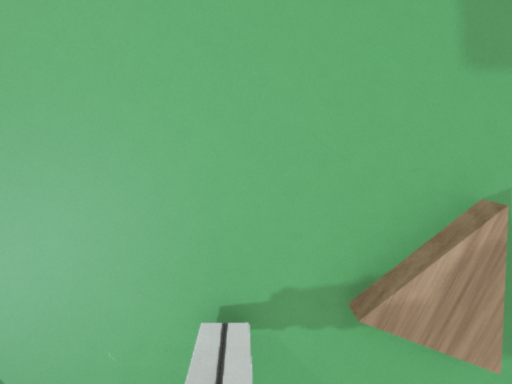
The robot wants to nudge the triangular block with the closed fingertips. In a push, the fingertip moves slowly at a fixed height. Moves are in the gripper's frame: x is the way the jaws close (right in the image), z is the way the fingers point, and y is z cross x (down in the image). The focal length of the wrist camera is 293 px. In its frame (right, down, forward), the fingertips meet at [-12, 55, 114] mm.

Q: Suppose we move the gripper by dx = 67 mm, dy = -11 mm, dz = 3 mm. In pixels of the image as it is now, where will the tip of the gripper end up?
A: [398, 303]

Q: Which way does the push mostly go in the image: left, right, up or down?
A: right

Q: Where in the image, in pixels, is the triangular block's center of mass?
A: [444, 294]

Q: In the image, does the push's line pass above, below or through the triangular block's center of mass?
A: Through it

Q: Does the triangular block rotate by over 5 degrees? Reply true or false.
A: false
